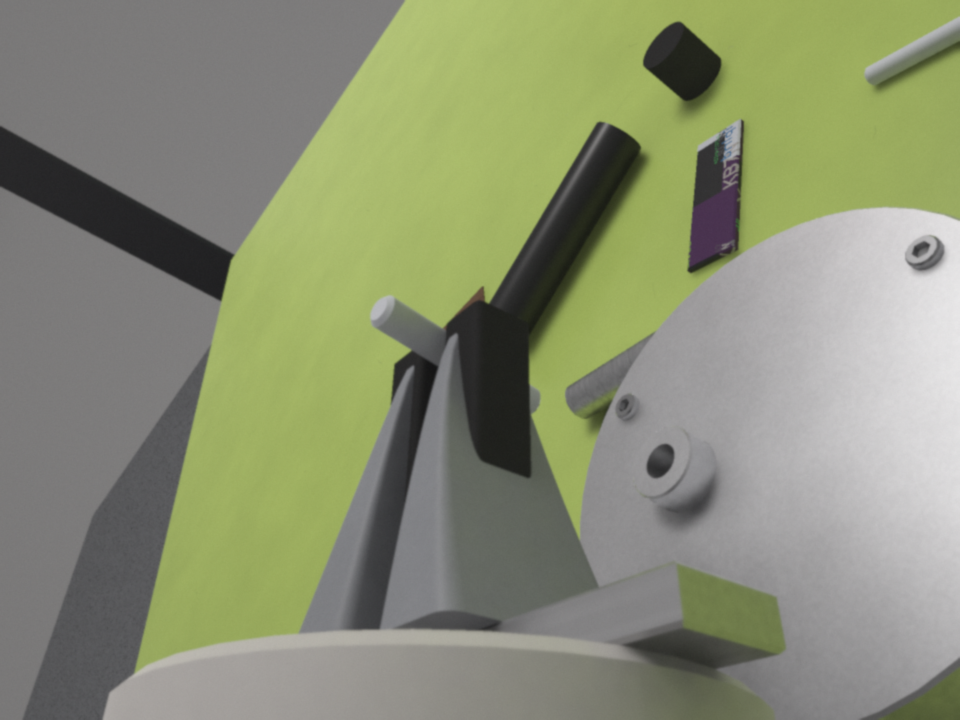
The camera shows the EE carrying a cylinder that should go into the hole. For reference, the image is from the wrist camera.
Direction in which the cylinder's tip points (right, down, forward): [0.70, 0.46, 0.55]
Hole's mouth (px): [660, 460]
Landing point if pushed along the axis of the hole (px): [646, 468]
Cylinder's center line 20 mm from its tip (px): [449, 352]

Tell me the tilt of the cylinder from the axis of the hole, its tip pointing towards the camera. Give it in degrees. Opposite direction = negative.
-8
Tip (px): [531, 404]
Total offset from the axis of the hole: 4 mm
